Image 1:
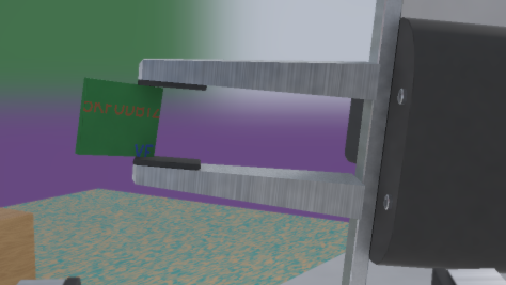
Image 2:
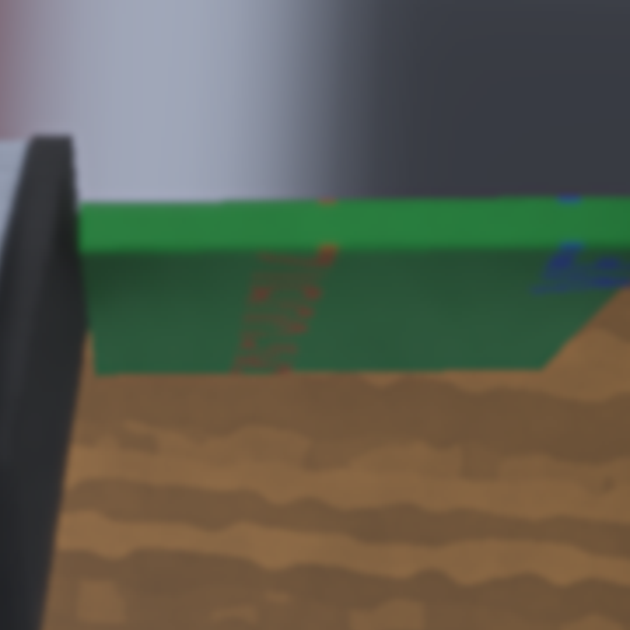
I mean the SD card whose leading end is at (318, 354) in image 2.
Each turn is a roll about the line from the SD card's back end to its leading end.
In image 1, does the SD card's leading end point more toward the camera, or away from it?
Toward
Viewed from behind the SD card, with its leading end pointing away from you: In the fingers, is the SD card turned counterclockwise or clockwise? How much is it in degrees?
0.2 deg counterclockwise
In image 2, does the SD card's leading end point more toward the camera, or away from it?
Away
